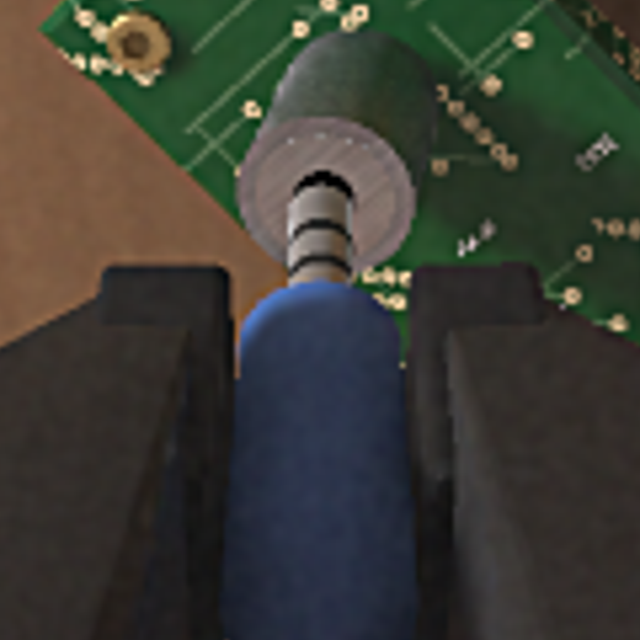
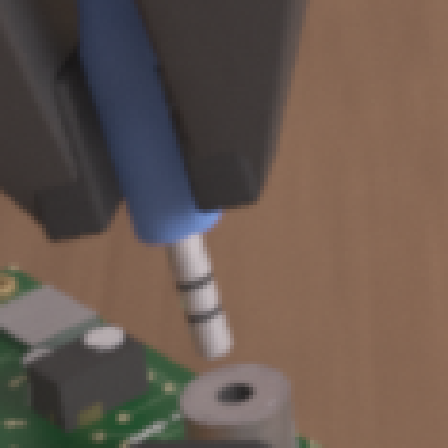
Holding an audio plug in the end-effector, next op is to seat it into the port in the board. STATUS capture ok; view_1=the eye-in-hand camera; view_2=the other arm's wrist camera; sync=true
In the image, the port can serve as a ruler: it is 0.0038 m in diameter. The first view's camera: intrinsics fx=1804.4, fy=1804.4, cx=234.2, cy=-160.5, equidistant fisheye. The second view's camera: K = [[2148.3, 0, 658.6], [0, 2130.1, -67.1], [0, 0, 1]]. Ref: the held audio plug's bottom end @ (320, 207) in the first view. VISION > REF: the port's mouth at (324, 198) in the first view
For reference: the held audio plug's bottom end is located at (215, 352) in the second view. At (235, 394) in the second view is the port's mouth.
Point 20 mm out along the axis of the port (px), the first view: (259, 368)
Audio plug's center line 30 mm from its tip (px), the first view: (319, 562)
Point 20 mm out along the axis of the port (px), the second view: (215, 218)
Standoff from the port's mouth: 7 mm
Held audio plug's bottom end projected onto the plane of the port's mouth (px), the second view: (222, 410)
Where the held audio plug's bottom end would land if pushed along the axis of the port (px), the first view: (339, 157)

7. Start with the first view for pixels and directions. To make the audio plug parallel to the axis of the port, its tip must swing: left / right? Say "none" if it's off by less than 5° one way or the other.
Right

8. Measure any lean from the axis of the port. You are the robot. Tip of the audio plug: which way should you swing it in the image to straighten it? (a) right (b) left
a

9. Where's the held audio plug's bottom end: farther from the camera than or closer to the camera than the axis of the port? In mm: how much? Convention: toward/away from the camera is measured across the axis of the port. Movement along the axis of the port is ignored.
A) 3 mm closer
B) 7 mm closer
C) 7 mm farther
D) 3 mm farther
A
